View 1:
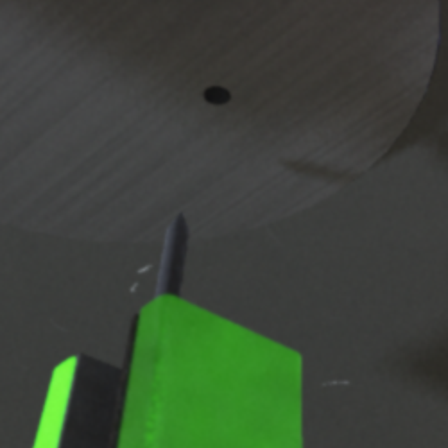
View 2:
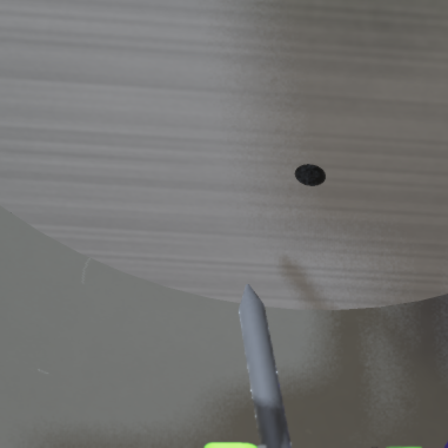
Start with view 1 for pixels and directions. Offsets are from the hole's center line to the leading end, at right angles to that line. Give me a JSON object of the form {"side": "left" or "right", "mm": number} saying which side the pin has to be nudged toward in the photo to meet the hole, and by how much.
{"side": "right", "mm": 2.4}

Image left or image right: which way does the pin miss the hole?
Image left

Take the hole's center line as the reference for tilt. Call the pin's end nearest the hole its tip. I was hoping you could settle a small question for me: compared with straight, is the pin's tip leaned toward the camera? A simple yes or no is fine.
No

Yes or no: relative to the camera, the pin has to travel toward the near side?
Yes

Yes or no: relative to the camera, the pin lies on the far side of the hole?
Yes
